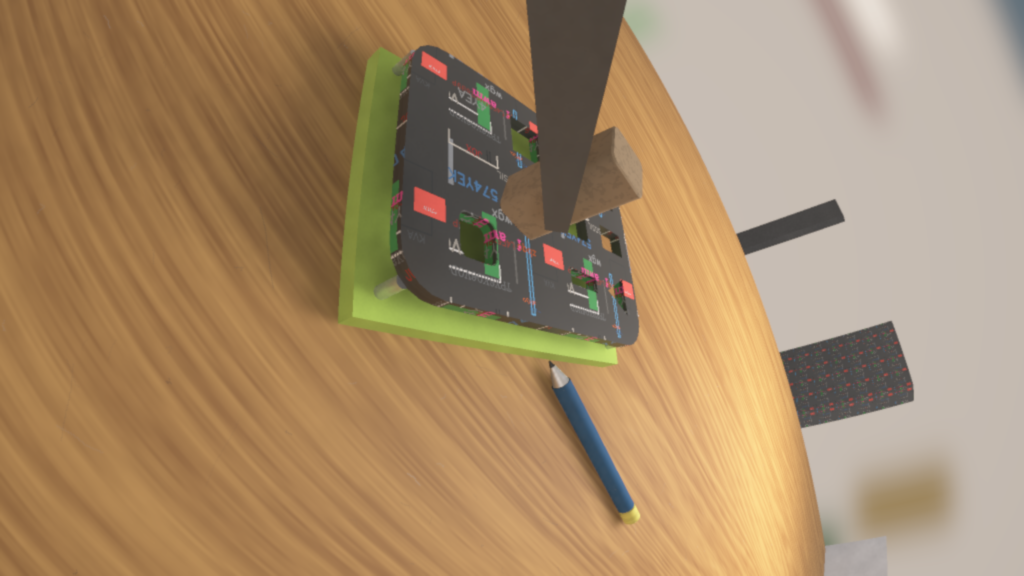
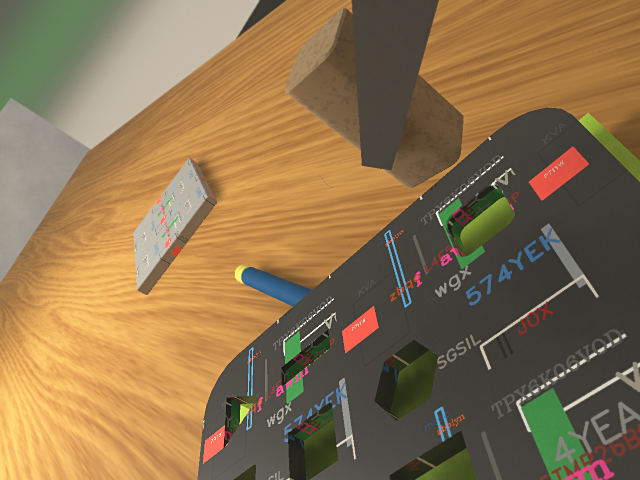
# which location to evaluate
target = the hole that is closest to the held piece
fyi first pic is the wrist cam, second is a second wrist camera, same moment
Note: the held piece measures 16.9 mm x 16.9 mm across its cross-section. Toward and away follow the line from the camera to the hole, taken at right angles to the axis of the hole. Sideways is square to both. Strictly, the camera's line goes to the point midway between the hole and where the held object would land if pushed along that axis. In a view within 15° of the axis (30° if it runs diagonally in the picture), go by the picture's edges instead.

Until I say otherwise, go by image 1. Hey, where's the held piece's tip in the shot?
[520, 207]
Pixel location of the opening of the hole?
[479, 238]
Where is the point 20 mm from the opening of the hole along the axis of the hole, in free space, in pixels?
[522, 217]
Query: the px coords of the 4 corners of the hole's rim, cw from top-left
[460, 208], [494, 223], [497, 267], [461, 254]
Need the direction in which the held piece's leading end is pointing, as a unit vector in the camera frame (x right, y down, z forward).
[-0.77, 0.25, 0.59]
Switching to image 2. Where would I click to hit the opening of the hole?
[478, 219]
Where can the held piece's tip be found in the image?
[435, 152]
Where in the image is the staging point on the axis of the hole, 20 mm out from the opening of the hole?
[428, 175]
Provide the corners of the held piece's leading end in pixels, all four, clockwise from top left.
[414, 145], [463, 113], [460, 160], [407, 190]
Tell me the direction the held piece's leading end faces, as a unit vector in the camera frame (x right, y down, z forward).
[0.75, 0.50, 0.42]
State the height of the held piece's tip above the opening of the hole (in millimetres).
24
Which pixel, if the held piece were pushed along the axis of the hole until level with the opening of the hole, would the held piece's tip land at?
[494, 206]
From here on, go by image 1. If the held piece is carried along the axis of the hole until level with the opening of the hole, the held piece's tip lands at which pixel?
[467, 233]
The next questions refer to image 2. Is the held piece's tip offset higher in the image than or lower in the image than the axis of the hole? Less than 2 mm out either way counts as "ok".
higher
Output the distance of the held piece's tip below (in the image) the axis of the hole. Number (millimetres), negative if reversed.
-5
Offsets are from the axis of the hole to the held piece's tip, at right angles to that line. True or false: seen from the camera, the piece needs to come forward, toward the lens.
False
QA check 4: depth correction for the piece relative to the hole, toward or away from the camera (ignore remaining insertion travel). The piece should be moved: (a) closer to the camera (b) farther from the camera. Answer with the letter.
b
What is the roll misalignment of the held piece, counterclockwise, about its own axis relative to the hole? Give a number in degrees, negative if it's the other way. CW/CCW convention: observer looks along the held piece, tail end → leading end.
-23
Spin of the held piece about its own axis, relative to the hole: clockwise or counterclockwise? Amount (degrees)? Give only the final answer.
23° clockwise
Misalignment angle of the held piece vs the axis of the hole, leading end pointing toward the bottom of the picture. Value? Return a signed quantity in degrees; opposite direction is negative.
-2
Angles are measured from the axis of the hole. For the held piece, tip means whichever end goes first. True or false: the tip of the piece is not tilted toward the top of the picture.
False
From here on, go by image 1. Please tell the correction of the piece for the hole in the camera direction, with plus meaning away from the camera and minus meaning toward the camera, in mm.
+4 mm
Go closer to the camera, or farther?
Farther.
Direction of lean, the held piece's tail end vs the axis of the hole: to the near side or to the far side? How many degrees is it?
1° to the far side
